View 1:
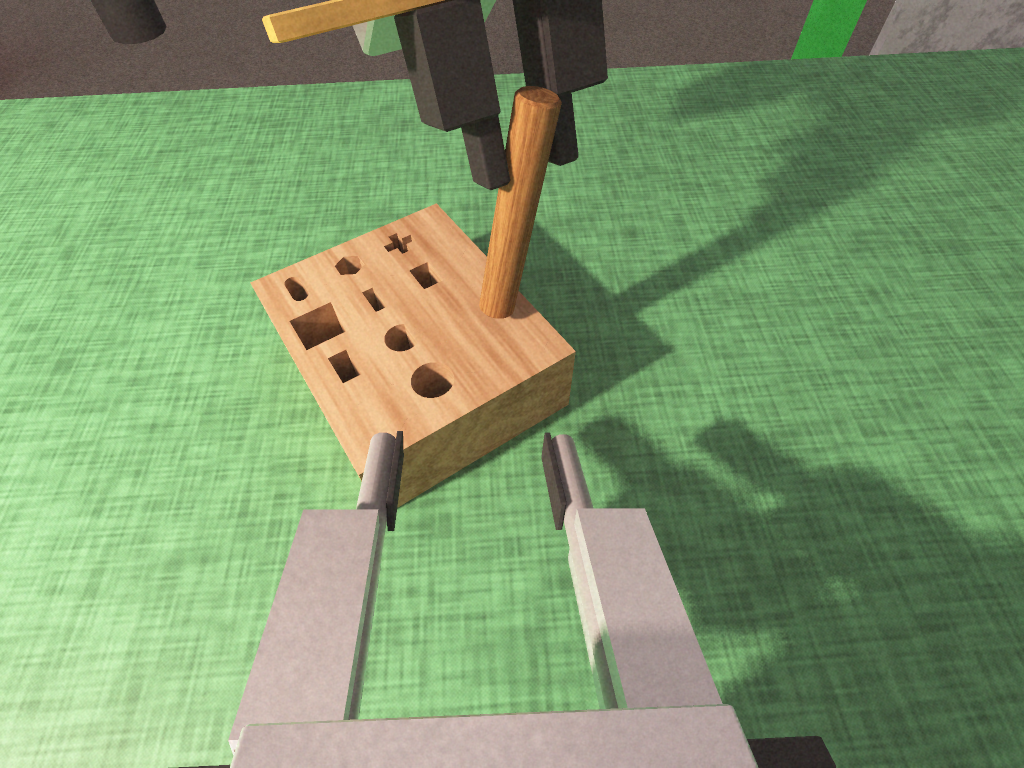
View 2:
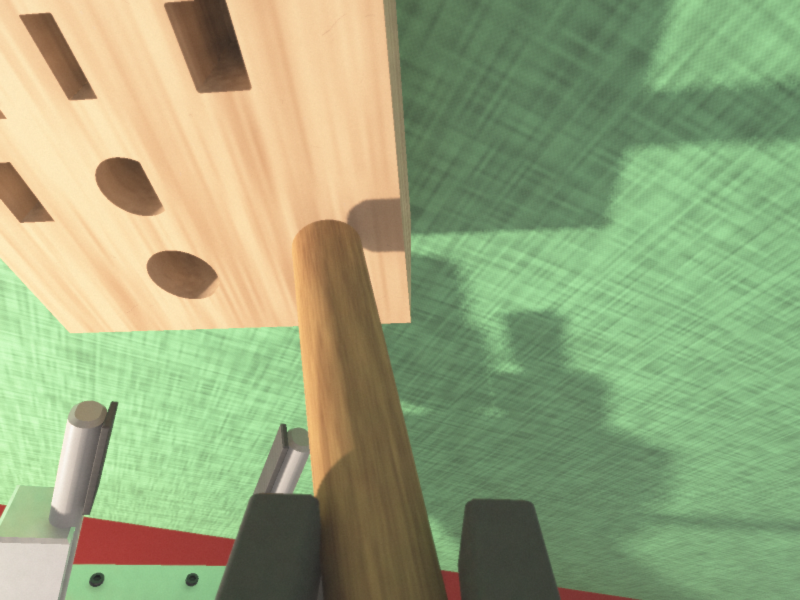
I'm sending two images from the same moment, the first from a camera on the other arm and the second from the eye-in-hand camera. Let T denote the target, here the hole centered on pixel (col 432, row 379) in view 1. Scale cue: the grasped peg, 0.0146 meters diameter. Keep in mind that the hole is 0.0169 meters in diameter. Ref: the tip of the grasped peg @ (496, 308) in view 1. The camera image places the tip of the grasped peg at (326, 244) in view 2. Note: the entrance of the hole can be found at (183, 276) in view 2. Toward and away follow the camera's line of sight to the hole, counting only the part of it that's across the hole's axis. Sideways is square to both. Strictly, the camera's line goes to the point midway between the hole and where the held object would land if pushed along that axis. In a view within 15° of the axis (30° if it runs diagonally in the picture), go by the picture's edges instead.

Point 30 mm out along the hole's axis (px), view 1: (421, 330)
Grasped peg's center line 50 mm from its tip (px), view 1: (517, 200)
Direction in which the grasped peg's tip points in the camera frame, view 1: [-0.17, 0.67, 0.72]
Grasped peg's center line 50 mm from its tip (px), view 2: (363, 465)
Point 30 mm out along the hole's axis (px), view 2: (137, 381)
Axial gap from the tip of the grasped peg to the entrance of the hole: 5.2 mm
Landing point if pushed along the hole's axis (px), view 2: (329, 228)
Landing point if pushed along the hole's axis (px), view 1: (496, 316)
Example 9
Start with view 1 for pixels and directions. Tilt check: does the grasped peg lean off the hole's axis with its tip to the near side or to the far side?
Near side
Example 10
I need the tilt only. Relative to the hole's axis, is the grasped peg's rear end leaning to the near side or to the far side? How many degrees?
Far side, 6°
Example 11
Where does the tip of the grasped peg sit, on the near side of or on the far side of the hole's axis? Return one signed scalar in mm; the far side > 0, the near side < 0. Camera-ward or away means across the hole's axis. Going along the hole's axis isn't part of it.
28.1
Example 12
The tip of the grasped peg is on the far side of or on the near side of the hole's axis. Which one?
Far side
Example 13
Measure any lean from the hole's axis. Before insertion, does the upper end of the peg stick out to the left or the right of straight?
right
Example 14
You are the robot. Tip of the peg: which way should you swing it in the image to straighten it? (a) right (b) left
a
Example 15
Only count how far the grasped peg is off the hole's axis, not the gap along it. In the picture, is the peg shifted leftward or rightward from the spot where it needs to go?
It's shifted rightward.
